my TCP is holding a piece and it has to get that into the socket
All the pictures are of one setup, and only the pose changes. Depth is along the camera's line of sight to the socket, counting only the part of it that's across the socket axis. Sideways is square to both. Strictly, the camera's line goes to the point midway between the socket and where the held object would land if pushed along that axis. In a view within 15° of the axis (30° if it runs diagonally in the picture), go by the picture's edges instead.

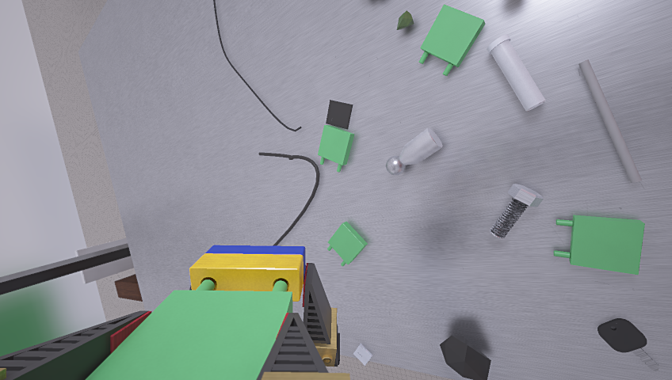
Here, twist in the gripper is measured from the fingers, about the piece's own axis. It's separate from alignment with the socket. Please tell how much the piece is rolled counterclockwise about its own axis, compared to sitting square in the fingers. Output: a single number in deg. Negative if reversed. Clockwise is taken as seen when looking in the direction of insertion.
0
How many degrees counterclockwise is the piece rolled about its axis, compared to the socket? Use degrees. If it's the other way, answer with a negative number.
0
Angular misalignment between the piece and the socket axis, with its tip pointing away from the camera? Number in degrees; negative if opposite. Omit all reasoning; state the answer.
0
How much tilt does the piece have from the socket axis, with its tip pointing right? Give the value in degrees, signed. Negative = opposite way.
0
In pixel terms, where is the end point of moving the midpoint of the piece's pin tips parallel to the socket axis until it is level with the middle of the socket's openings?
(245, 285)
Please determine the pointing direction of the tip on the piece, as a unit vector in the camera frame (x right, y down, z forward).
[0.01, -0.23, 0.97]
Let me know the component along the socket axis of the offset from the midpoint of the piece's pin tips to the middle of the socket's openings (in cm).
0.01 cm

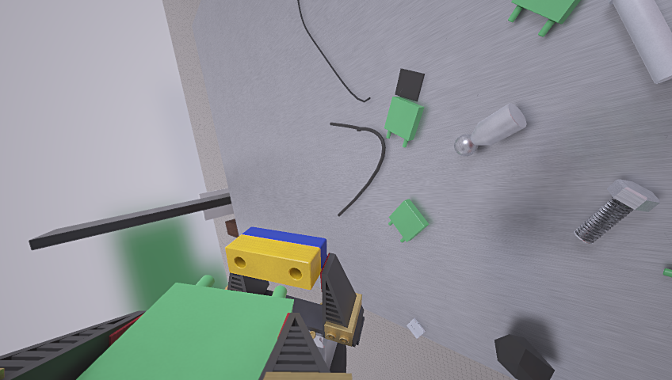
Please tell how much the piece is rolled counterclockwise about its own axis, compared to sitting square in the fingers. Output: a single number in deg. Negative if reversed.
-8
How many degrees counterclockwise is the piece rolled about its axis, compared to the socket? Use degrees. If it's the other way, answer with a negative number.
-8
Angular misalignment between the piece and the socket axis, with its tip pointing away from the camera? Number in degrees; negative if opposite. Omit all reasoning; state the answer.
17
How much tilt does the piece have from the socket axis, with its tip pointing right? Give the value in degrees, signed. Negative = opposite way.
-8
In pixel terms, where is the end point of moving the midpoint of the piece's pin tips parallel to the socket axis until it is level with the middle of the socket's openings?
(267, 261)
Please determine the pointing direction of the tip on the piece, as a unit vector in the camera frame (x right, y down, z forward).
[0.01, -0.23, 0.97]
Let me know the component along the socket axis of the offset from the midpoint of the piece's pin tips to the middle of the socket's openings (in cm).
1.86 cm

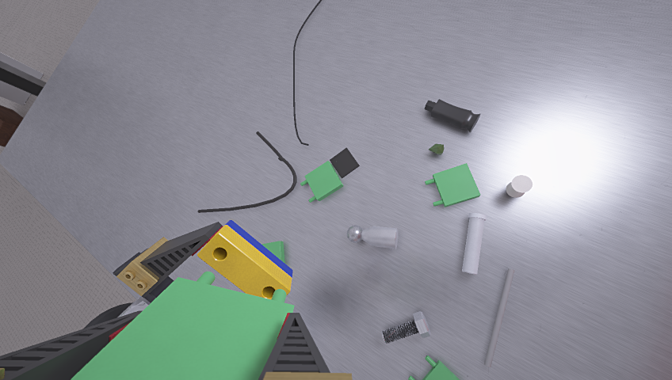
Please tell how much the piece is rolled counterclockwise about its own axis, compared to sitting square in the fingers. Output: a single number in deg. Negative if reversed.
-15
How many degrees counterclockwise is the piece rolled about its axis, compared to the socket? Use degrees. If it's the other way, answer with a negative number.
28
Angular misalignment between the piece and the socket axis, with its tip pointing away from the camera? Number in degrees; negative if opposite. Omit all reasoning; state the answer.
-5
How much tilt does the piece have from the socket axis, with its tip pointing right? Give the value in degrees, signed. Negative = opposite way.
4
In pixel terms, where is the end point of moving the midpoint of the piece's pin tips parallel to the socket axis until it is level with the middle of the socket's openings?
(253, 266)
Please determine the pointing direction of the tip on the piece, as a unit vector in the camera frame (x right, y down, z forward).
[0.01, -0.23, 0.97]
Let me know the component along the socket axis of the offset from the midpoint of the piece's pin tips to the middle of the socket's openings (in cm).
1.91 cm

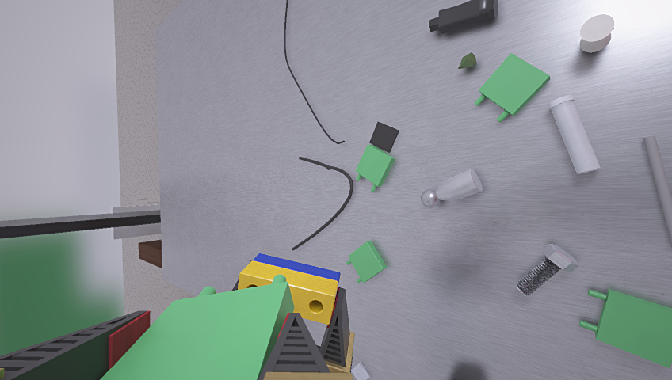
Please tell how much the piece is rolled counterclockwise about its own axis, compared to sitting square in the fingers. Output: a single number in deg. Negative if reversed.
11
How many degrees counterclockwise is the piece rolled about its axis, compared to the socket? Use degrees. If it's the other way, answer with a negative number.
21
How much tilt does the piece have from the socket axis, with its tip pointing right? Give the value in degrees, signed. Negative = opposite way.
-7
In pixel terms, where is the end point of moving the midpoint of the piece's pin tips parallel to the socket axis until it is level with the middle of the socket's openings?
(256, 271)
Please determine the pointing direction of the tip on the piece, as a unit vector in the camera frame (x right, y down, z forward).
[0.01, -0.23, 0.97]
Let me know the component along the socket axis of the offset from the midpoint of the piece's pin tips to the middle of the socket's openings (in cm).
1.26 cm

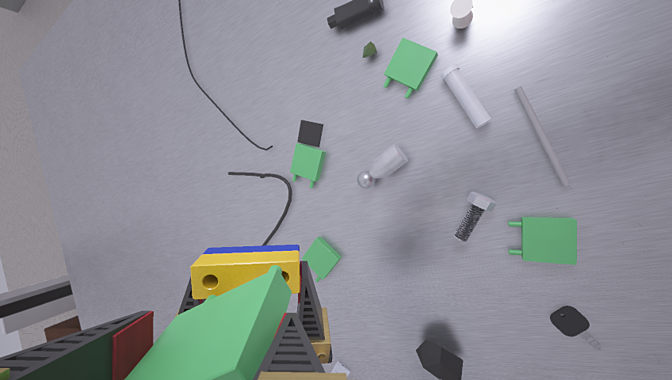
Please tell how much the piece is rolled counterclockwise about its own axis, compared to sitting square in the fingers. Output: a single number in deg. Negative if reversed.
28
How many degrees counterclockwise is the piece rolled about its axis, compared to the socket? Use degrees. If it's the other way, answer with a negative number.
28
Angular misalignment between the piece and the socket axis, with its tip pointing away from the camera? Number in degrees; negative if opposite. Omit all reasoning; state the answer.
-8
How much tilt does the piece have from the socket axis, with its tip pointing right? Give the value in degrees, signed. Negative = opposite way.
5
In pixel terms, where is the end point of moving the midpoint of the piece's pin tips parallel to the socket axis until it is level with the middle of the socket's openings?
(246, 279)
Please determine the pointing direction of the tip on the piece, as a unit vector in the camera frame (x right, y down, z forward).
[0.01, -0.23, 0.97]
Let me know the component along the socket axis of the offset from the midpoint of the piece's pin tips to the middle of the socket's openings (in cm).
0.52 cm
